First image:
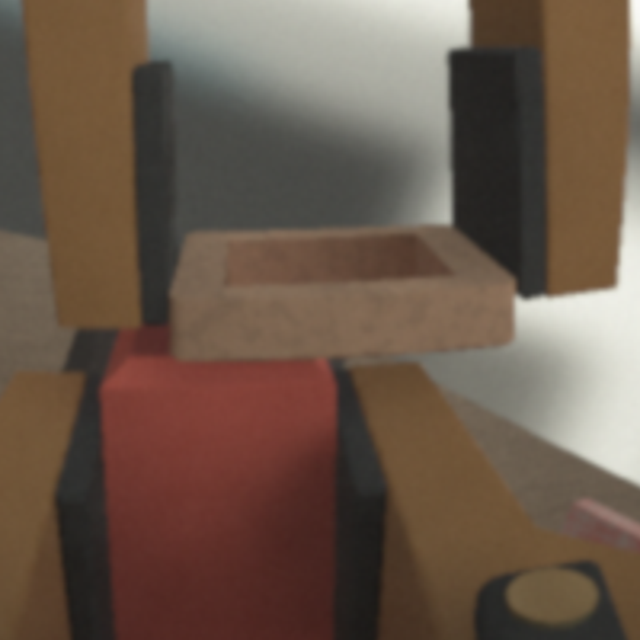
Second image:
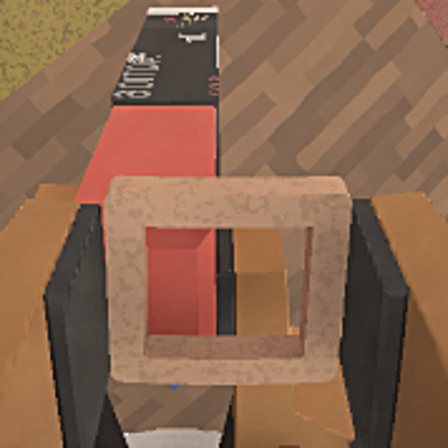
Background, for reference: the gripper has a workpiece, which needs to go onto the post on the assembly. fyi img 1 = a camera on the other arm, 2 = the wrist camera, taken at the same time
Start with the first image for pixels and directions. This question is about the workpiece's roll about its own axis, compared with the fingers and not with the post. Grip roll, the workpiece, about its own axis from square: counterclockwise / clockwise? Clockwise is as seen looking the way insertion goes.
Clockwise

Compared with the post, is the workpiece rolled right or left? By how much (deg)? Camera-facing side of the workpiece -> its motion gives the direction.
1.8 degrees left

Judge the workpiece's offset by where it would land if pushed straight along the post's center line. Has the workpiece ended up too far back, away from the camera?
Yes

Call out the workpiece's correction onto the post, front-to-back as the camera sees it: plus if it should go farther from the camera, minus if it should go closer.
-3.6 mm

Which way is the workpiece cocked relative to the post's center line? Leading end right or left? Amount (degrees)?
0.4 degrees left
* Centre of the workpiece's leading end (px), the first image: (331, 312)
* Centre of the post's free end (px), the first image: (216, 330)
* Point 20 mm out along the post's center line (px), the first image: (210, 89)
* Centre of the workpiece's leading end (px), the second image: (225, 275)
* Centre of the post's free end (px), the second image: (140, 295)
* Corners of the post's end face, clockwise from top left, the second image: (80, 246), (196, 248), (199, 340), (88, 337)
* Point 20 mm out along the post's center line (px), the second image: (121, 403)
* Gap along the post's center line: 0.3 mm
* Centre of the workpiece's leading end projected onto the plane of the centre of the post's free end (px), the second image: (225, 274)
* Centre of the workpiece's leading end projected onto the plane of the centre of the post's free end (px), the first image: (331, 315)

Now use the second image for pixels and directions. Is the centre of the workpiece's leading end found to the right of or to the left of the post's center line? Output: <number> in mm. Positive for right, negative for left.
9.4

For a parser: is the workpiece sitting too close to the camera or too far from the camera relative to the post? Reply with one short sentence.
It is too close to the camera.

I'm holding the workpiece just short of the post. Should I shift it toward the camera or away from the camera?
I should shift it away from the camera.

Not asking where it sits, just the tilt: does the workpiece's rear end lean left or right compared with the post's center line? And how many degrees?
0.4 degrees right
